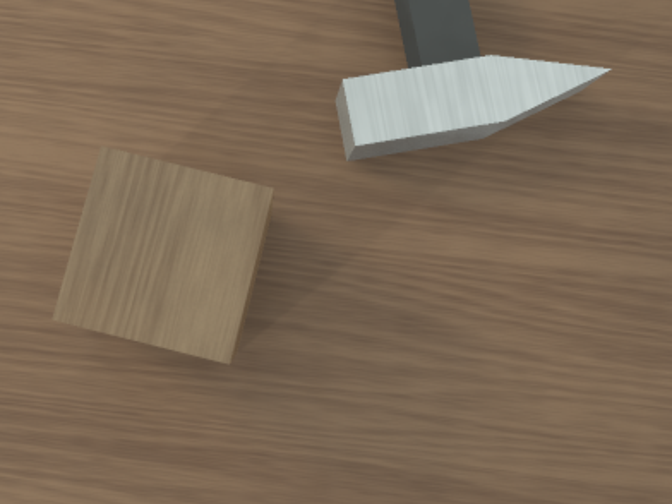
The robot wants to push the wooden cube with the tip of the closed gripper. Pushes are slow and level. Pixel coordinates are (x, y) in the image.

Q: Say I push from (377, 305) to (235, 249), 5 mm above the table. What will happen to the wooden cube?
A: It slides, and turns counterclockwise by about 45° (seen from above).
